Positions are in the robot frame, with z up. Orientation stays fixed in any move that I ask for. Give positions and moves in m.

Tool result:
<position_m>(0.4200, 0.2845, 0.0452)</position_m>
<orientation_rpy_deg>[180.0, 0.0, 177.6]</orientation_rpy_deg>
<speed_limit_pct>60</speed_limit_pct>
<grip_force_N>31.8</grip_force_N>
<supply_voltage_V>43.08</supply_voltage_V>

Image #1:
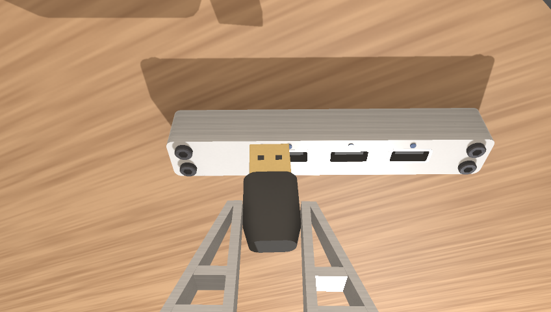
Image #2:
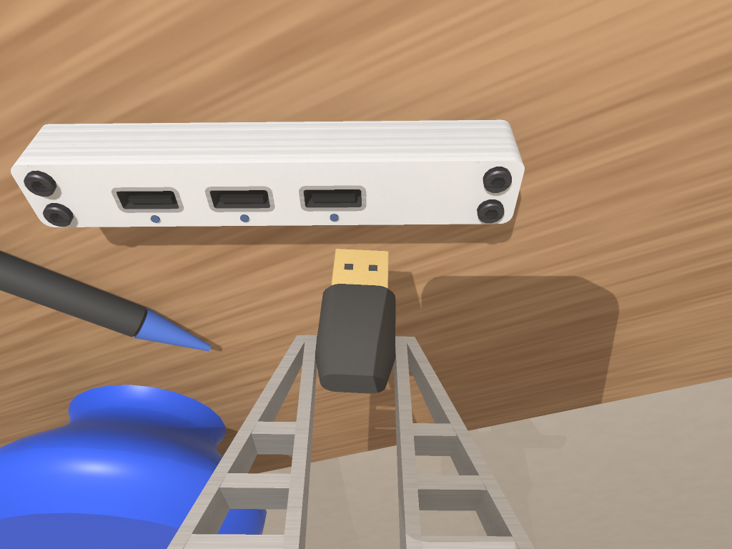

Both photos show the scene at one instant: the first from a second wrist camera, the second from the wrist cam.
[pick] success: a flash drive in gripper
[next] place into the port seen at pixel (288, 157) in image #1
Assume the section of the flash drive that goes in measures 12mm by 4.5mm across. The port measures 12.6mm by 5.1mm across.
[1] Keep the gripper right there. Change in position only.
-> (0.0000, 0.0000, 0.0000)
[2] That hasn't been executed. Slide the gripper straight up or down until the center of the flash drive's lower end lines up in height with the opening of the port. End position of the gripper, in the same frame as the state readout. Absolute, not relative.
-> (0.4200, 0.2845, 0.0385)
